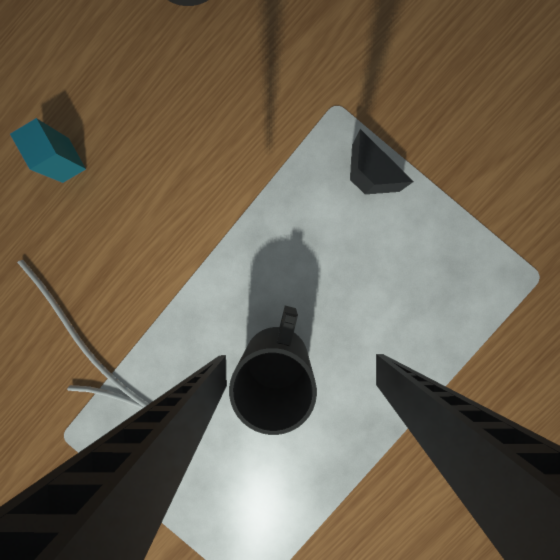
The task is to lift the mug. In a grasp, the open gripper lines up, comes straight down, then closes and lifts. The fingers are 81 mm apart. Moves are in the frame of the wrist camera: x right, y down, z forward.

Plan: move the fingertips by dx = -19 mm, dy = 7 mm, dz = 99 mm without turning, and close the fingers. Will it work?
Yes

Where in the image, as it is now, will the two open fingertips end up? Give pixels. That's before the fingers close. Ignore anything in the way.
(229, 338) and (313, 337)

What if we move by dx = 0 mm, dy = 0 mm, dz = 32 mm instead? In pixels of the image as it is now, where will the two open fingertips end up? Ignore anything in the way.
(236, 352) and (357, 351)

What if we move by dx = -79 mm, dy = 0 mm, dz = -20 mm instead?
(46, 387) and (220, 386)
